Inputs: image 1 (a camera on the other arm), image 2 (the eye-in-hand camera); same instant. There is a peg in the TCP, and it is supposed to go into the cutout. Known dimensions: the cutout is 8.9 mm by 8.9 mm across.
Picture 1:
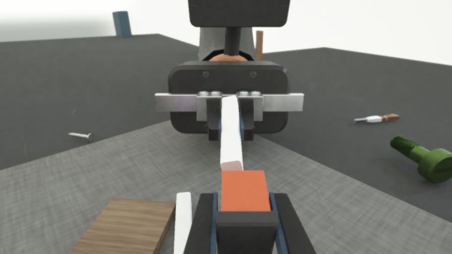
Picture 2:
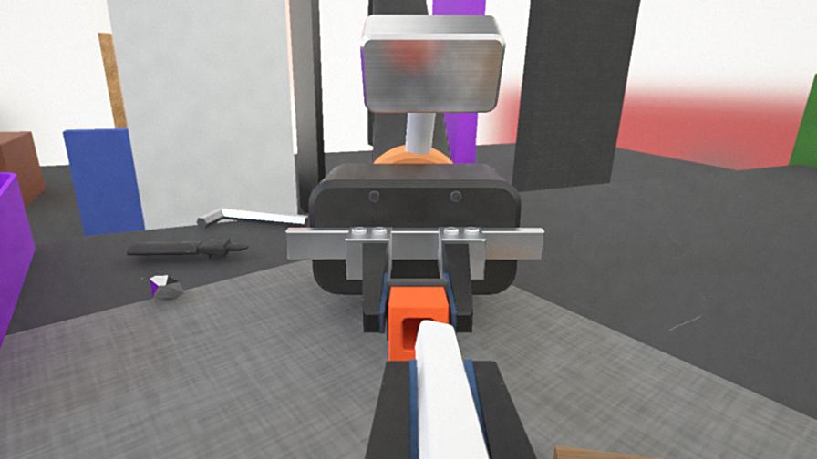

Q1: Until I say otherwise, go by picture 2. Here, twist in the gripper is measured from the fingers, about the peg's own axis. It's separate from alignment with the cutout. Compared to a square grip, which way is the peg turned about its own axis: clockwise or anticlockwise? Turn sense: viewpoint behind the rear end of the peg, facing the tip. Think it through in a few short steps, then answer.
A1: Across its tip, its midline runs from [417, 335] to [451, 342]
Square in the fingers, that would run from [417, 338] to [451, 338]
So it's rolled about 12° clockwise
Answer: Clockwise
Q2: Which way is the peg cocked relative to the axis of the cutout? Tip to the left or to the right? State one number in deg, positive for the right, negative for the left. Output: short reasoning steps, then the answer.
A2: Tip at [434, 338]
30 mm back along its center line: [443, 400]
If it were straight, that would be at [443, 400]
The difference has a component of 0.0 px to the left
At about 5.44 px/mm, that's 0.0 / 5.44 = 0.0 mm
Its rear end leans asin(0.0 / 30) = 0° that way
Answer: 0
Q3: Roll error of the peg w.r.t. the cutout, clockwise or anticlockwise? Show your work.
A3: Across its tip, its midline runs from [417, 335] to [451, 342]
Matched to the cutout, that would run from [417, 338] to [451, 338]
So it's rolled about 12° clockwise
Answer: Clockwise
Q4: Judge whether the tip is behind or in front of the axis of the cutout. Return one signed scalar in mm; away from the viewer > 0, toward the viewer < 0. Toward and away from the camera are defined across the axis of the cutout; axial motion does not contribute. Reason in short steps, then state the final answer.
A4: Picture 2: tip at [434, 338], cutout at [418, 334]
Picture 1: tip at [231, 168], cutout at [242, 184]
Let g be the gap along the axis, d the offset away from picture 2's camera, and s the offset to the right in picture 2
s ≈ 4.0 mm
In picture 2 it looks 1.2 mm out along the axis: 0.36 g + 0.93 d - 0.04 s = 1.2
In picture 1 it looks 6.4 mm out along the axis: 0.75 g - 0.65 d + 0.12 s = 6.4
Solving: g = 6.9 mm, d = -1.2 mm
Answer: -1.2
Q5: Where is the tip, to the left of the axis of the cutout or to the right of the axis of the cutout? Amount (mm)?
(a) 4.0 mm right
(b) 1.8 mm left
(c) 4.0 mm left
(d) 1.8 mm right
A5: a
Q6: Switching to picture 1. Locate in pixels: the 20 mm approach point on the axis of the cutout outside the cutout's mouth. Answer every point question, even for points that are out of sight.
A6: [239, 150]
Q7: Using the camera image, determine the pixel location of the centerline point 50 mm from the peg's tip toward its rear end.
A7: [230, 106]
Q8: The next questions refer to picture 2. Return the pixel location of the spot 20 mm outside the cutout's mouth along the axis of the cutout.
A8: [420, 368]
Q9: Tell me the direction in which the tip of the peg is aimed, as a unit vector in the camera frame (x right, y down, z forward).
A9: [0.00, -0.14, 0.99]
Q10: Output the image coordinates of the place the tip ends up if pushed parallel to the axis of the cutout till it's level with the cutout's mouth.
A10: [433, 329]
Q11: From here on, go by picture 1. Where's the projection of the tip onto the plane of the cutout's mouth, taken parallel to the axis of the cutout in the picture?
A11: [232, 181]
